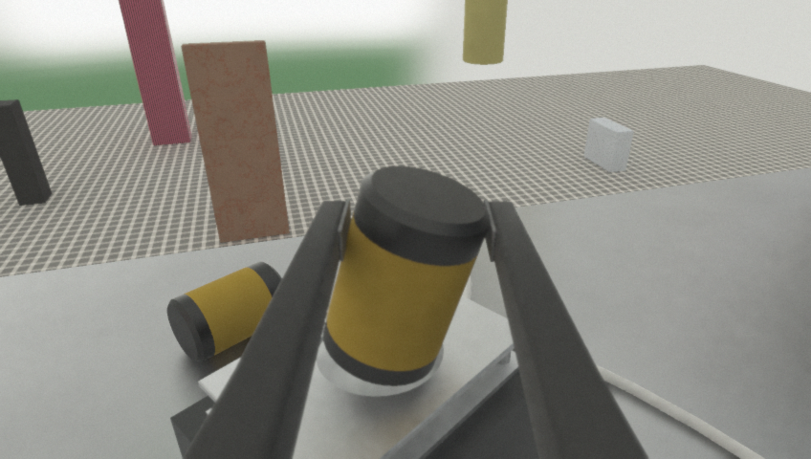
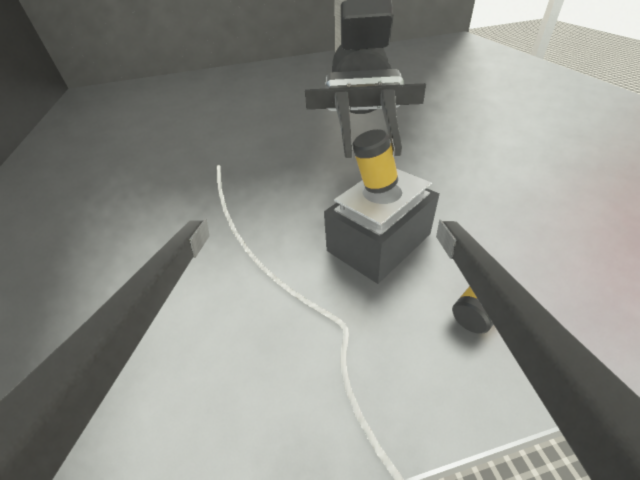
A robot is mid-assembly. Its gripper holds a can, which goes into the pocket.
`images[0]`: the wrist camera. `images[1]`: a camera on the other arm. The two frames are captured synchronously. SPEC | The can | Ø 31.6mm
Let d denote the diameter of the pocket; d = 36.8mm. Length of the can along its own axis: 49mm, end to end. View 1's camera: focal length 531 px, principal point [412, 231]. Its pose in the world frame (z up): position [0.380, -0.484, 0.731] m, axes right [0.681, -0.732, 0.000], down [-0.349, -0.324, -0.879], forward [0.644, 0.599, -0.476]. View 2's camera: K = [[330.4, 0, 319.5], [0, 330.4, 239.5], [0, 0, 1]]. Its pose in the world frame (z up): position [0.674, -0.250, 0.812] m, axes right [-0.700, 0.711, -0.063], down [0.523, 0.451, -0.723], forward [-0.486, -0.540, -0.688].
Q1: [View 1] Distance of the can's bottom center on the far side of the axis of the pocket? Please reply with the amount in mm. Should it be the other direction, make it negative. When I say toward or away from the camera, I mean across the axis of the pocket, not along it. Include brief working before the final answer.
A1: View 1: bottom at [378, 347], pocket at [380, 348]
View 2: bottom at [381, 184], pocket at [382, 192]
Let g be the gap along the axis, d the offset away from view 1's camera, and s the offset to the right in view 1
s ≈ -0.4 mm
In view 1 it looks 0.3 mm out along the axis: 0.76 g + 0.65 d = 0.3
In view 2 it looks 7.2 mm out along the axis: 0.82 g - 0.56 d - 0.13 s = 7.2
Solving: g = 5.0 mm, d = -5.4 mm
Answer: -5.4
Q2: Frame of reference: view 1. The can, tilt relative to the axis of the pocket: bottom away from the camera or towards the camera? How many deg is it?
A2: Away, 2°
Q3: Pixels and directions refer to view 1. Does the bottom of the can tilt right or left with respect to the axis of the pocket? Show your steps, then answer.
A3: Bottom at [378, 347]
30 mm back along its center line: [407, 257]
If it were straight, that would be at [374, 253]
The difference has a component of 32.7 px right
At about 4.03 px/mm, that's 32.7 / 4.03 = 8.1 mm
Its back end leans asin(8.1 / 30) = 16° that way, so its bottom points left
Answer: Left
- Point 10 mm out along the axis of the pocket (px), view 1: [378, 320]
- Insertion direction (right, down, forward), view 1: [0.00, 0.88, 0.48]
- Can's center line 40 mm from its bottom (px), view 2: [371, 146]
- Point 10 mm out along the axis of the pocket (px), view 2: [382, 183]
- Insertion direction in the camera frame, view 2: [0.06, 0.72, 0.69]
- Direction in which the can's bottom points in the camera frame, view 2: [0.33, 0.69, 0.64]
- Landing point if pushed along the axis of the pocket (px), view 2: [381, 188]
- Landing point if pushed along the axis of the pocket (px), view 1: [379, 361]
